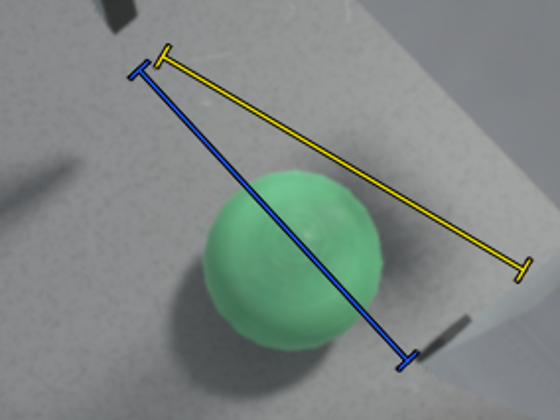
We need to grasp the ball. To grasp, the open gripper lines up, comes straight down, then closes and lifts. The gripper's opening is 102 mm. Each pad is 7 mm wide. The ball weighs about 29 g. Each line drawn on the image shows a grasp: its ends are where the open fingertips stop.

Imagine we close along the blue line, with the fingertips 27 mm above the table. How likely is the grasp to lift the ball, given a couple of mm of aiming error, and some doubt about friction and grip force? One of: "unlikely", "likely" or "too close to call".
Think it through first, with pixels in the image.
Open fingertips: (139, 69) and (407, 360)
Way in: clear.
The fingers overlap it by 19 mm from their tips.
Width at the pads: 43 mm
Once gripped, the pads press on it about 10° from head-on.
Weight: about 29 g
Center of mass: (292, 261), 4 mm horizontally from the middle of where it's gripped
The pads can hold that.
Answer: likely
